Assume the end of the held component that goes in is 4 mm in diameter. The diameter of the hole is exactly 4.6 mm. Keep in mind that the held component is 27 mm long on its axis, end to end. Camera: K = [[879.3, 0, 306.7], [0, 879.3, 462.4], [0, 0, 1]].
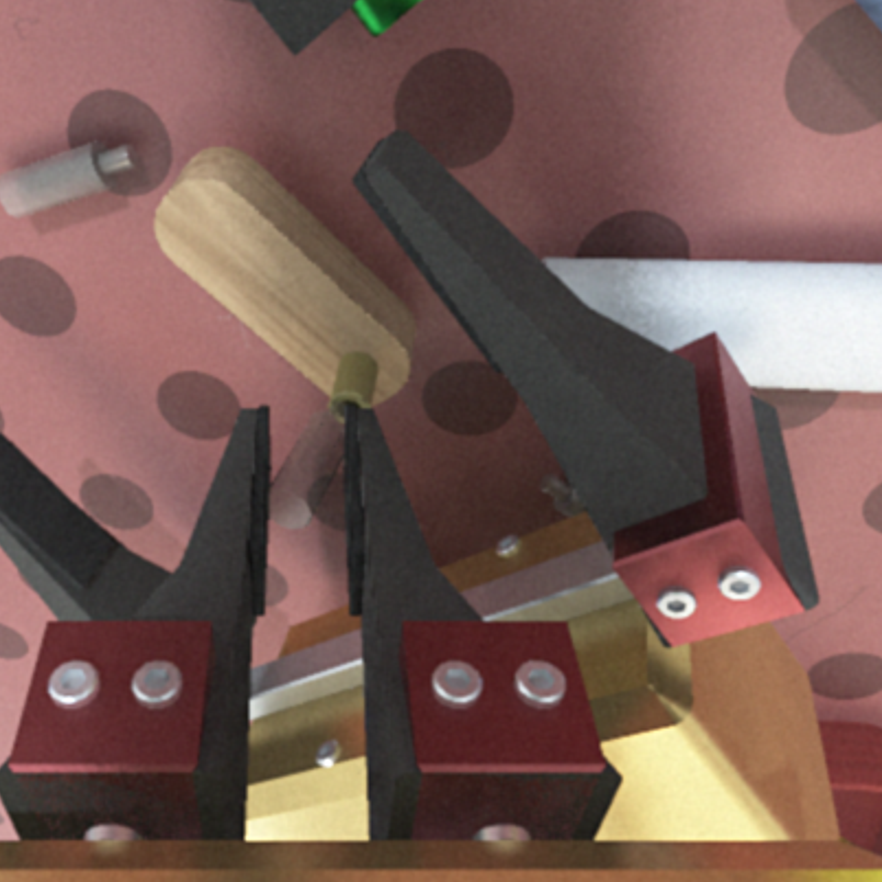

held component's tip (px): (341, 410)
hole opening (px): (349, 409)
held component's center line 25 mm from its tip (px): (291, 502)
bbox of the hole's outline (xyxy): [336, 399, 361, 419]
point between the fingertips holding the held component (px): (307, 436)
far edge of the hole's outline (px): (347, 419)
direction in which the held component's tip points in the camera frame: [0.35, -0.63, 0.70]
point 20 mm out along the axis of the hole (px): (332, 485)
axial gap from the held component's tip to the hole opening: 1 mm
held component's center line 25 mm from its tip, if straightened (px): (319, 507)
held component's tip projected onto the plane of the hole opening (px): (342, 408)

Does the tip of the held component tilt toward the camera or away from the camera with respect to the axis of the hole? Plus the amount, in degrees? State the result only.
toward, 2°

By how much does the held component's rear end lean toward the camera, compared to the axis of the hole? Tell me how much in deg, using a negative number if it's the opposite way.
-2

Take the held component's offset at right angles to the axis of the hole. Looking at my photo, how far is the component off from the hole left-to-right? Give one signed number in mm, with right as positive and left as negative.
-1 mm

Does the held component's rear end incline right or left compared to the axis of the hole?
left

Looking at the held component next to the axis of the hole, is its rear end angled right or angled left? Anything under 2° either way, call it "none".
left
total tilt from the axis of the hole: 11°
